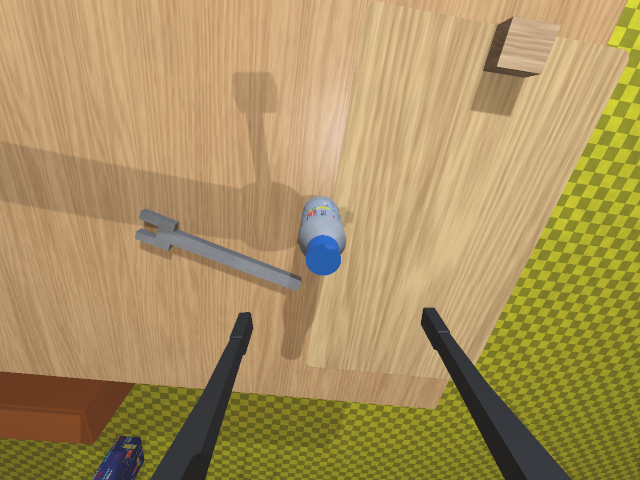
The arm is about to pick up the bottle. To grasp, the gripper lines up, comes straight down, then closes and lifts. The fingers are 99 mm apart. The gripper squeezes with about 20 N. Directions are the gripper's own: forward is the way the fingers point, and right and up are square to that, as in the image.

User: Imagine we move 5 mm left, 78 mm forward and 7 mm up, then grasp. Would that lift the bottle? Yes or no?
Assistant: Yes

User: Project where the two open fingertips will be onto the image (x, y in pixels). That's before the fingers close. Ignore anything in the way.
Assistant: [265, 251] and [383, 248]

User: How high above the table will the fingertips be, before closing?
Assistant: 101 mm
